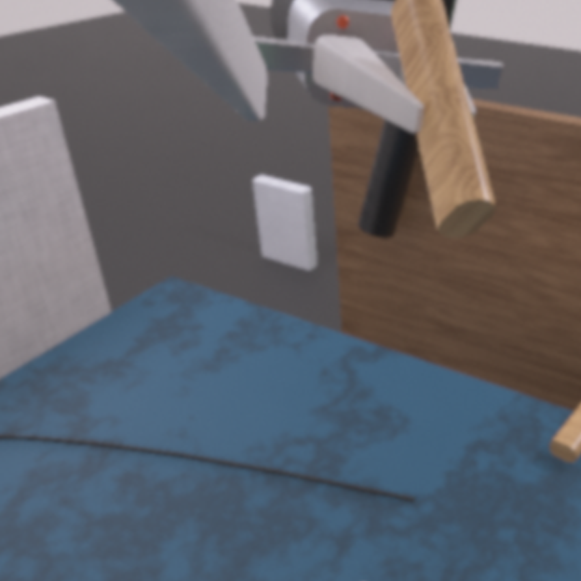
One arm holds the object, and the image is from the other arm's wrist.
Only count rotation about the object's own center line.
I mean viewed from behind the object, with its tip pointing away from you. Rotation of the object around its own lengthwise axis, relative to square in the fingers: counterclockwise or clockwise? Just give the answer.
counterclockwise
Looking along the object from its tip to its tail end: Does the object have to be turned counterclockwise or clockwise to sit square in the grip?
counterclockwise
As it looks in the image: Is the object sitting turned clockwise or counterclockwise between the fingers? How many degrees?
clockwise, 14°
